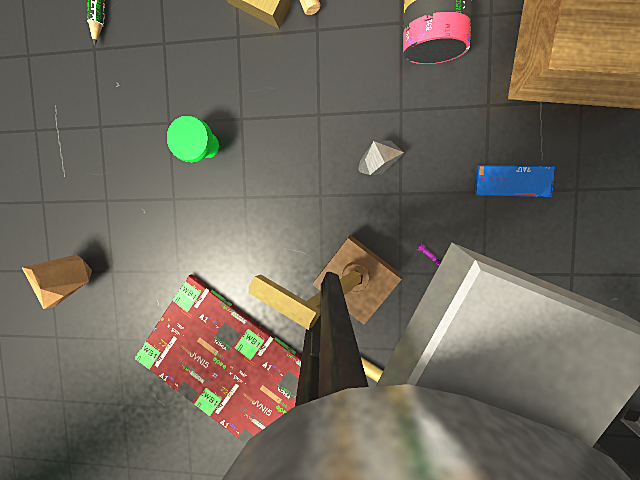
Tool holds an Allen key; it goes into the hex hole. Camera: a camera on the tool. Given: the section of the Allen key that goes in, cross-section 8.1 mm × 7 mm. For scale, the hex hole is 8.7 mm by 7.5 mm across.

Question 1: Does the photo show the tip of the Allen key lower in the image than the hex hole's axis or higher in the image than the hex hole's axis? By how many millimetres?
0.9 mm higher
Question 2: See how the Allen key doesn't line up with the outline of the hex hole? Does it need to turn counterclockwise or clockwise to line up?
clockwise
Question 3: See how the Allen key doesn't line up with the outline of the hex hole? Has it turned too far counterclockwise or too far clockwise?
counterclockwise
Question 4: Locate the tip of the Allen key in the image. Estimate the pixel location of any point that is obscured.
[354, 277]
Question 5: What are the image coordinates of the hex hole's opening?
[355, 278]
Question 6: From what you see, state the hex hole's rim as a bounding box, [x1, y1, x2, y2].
[347, 270, 362, 286]
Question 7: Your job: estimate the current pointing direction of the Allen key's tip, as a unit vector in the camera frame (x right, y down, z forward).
[0.37, -0.10, 0.93]
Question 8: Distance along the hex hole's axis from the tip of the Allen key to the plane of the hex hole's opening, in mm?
Unclear from nearly end-on: roughly 0 to 17 mm. A look from the side would settle it.
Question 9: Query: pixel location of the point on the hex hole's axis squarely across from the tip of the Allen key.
[355, 279]
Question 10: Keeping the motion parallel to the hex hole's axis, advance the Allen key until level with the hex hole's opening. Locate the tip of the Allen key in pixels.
[354, 276]
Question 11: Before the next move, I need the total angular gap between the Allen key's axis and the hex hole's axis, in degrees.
14
